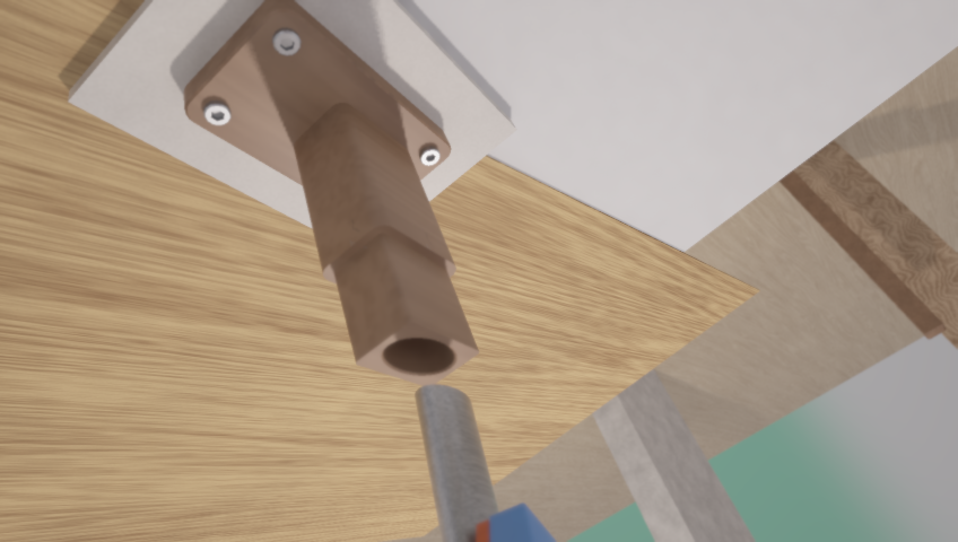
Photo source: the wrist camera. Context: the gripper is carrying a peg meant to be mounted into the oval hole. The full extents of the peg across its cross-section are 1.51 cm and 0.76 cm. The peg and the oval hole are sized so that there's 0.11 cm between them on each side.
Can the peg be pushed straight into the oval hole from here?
No. Tilt the peg's rear end 5.5 degrees right, pivoting on its tip. Turn it 7.4 degrees counterclockwise, as seen from its rear end. Move the peg 1.5 mm left and 1.7 mm toward the camera. Then guide it straight in.

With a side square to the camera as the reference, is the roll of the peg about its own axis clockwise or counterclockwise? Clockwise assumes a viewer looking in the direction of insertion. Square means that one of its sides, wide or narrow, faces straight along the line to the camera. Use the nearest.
counterclockwise
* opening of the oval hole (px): (421, 357)
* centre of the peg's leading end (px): (444, 400)
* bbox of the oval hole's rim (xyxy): [383, 338, 455, 374]
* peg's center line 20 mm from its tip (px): (469, 515)
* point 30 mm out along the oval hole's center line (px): (474, 521)
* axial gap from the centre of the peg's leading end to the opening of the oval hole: 8.6 mm
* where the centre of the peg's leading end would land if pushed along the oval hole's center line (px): (430, 359)
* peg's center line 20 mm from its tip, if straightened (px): (481, 512)
